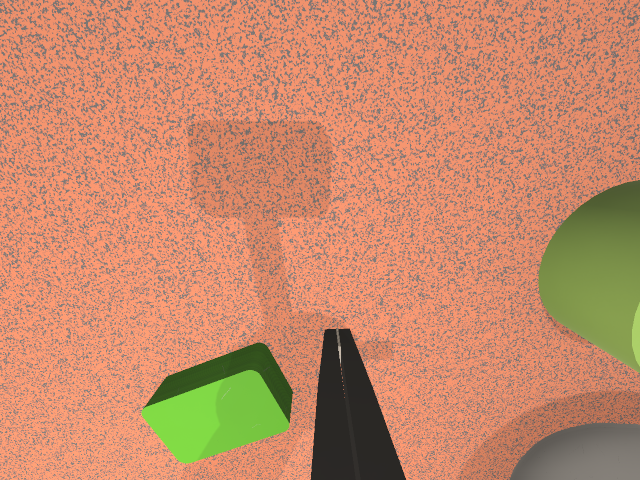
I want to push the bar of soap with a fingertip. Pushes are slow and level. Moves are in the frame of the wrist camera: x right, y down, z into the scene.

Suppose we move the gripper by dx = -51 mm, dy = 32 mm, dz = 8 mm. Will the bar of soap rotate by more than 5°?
No.

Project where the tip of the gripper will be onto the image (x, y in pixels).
(257, 380)

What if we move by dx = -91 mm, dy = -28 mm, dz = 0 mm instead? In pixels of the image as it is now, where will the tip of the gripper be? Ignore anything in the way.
(189, 289)

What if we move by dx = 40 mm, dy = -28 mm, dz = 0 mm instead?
(402, 289)
